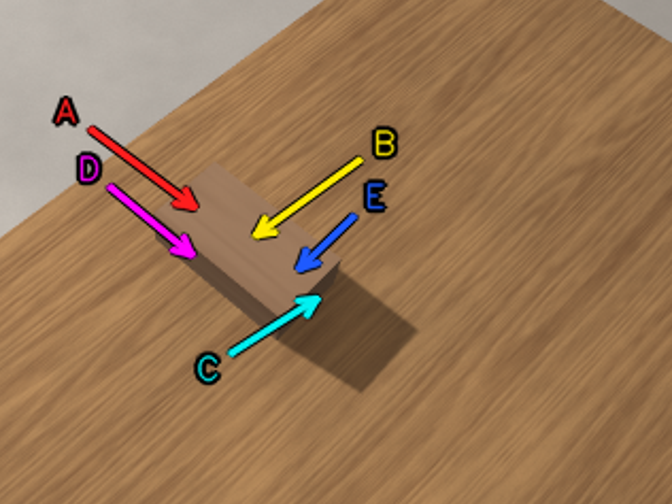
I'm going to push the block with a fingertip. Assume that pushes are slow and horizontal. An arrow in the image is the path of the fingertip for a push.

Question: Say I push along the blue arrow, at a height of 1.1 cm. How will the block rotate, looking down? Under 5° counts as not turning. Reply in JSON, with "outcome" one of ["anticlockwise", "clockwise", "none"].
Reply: {"outcome": "clockwise"}
